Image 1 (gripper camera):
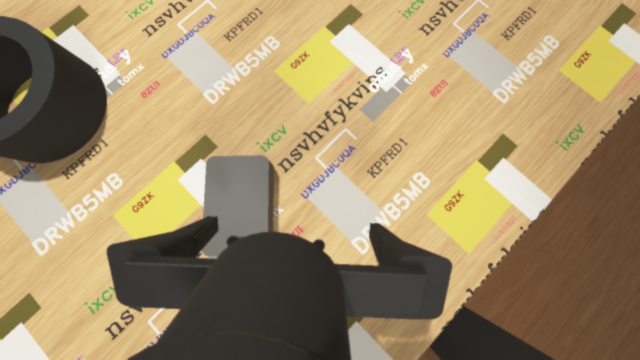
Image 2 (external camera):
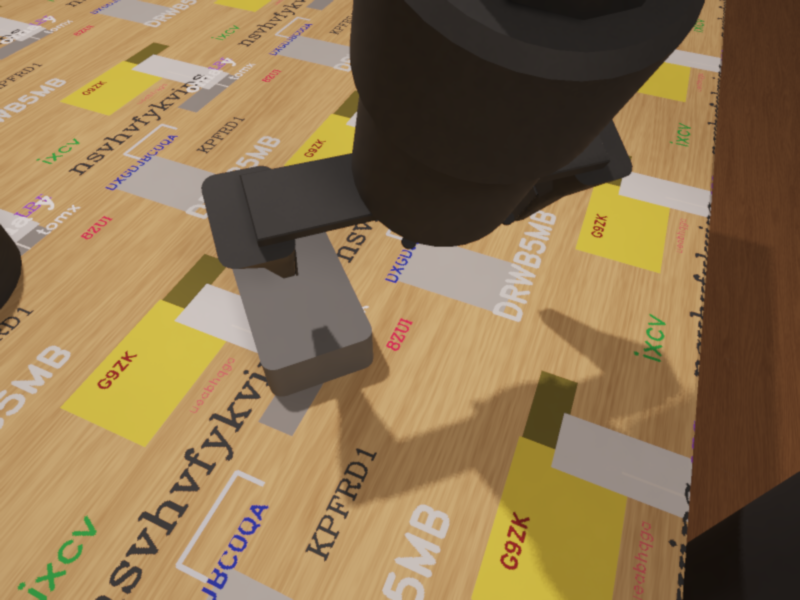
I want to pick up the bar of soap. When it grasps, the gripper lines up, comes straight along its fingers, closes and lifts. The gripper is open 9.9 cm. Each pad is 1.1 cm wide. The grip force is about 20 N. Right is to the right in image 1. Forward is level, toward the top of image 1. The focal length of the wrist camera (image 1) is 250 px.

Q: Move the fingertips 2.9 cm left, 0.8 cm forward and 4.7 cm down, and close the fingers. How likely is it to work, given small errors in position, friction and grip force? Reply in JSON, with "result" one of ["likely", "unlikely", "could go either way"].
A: {"result": "likely"}

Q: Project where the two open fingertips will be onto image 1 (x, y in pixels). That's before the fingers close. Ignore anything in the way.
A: [206, 213] and [323, 218]
